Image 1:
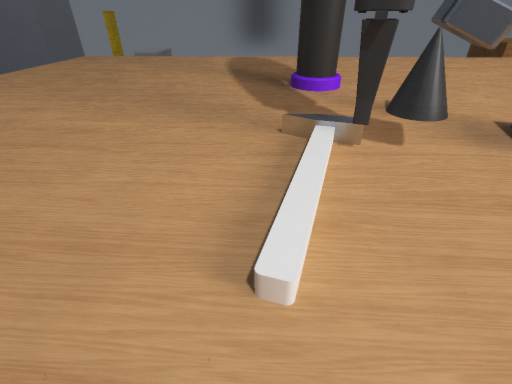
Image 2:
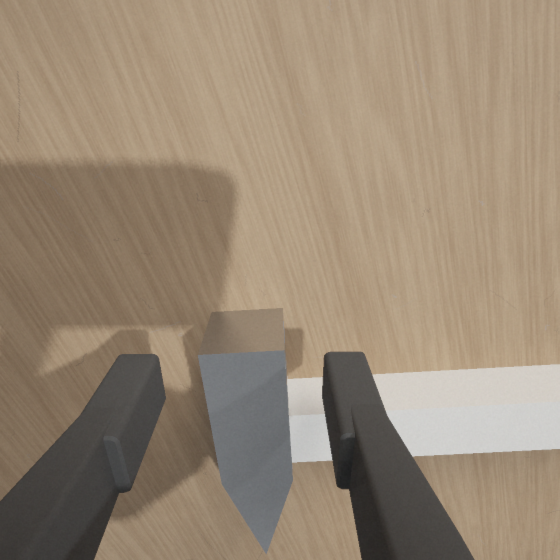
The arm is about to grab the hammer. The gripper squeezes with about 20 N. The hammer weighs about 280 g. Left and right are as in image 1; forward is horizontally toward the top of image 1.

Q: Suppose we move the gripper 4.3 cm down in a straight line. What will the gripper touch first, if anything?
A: The table
